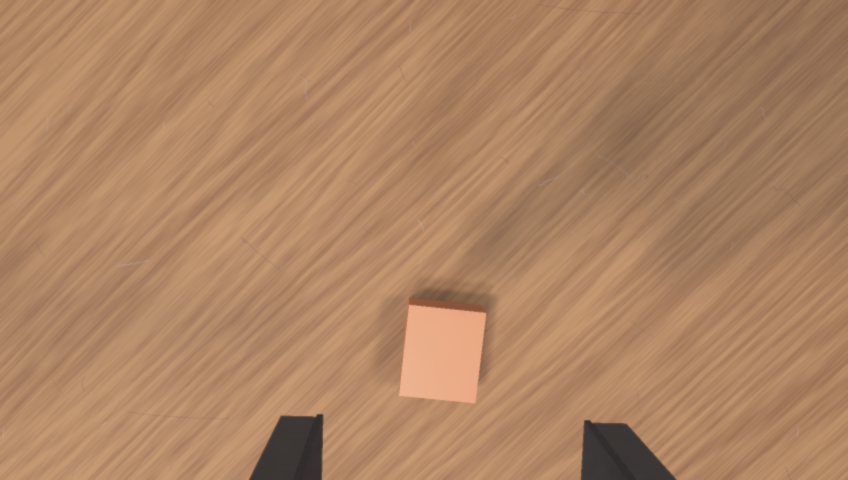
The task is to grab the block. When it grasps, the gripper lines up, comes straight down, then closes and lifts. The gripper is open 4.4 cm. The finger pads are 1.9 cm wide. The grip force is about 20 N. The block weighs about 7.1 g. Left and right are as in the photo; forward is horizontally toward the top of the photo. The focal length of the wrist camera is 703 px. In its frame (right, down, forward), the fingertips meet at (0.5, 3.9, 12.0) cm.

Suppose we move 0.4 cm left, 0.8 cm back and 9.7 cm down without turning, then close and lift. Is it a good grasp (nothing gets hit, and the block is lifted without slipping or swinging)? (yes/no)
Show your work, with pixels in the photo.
Open fingertips: (344, 360) and (487, 364)
Their height above the table: 0.4 cm
Way in: clear.
The fingers overlap it by 0.9 cm from their tips.
Width at the pads: 2.2 cm
Once gripped, the pads press on it head-on.
Weight: about 7.1 g
Center of mass: (441, 349), 0.6 cm horizontally from the middle of where it's gripped
The pads can hold that.
Answer: yes

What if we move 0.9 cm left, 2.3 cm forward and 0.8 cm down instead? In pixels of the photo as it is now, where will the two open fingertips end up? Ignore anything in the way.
(272, 325) and (520, 331)

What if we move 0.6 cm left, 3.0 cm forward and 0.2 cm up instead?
(281, 295) and (551, 303)

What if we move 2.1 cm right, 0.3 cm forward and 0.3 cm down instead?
(448, 442) and (697, 447)

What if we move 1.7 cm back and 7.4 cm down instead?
(353, 414) and (512, 418)

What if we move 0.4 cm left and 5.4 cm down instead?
(330, 376) and (508, 380)

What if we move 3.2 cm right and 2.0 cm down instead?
(494, 424) and (712, 428)
